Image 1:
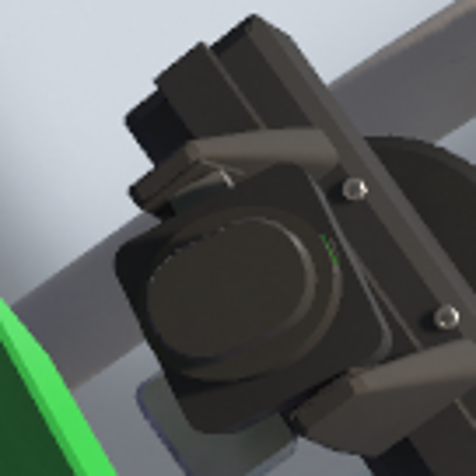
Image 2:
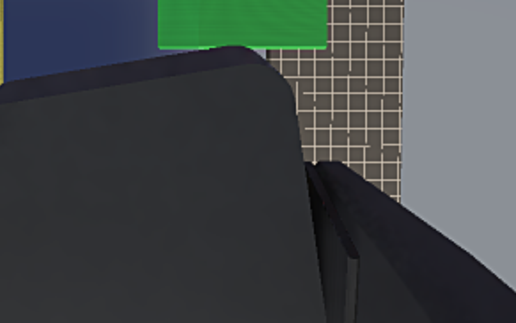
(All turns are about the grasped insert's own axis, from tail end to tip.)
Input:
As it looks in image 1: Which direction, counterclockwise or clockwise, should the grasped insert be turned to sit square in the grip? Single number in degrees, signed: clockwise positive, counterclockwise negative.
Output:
-9
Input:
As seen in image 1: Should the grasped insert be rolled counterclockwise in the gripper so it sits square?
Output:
yes
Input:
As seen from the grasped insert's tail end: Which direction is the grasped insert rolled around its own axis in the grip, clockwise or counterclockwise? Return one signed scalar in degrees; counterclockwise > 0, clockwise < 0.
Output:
9
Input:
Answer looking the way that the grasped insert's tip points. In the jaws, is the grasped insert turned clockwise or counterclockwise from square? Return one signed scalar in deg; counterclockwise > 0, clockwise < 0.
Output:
9
